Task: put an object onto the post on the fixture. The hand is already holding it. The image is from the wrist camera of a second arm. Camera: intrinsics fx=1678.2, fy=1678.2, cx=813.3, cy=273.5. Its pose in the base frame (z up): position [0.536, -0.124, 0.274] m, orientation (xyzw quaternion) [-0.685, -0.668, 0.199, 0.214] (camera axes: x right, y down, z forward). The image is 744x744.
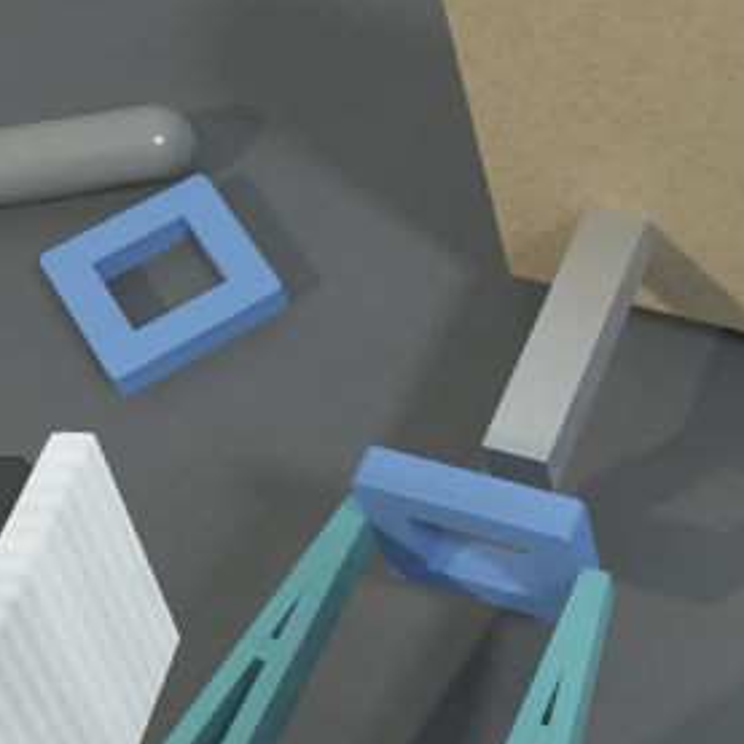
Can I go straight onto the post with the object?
Yes. It's lined up and straight, so slide it straight on.
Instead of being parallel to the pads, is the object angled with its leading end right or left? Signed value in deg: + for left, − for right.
2
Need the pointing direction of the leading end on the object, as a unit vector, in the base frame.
[-0.95, 0.30, 0.00]
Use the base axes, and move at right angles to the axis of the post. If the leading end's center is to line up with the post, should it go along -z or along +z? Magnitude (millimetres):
2 mm -z
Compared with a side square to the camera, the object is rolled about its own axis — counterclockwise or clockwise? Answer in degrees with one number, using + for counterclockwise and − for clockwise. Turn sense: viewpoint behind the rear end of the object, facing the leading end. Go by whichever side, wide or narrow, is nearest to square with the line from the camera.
18
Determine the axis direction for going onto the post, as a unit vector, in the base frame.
[-0.95, 0.30, 0.00]
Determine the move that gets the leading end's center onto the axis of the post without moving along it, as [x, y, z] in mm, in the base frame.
[0.0, 0.0, -1.8]
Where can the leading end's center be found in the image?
(492, 522)
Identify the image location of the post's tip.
(518, 469)
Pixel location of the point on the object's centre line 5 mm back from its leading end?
(480, 550)
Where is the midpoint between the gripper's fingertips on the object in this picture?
(481, 544)
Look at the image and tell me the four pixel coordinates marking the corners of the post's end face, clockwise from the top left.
(481, 445), (546, 462), (554, 493), (491, 477)
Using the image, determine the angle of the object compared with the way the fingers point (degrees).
2
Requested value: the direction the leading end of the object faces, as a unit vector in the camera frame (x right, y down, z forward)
[0.27, -0.80, 0.54]
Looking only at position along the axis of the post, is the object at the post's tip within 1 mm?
No
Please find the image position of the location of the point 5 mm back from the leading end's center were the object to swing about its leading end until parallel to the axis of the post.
(480, 550)
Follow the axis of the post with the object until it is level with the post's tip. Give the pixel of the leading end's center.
(516, 464)
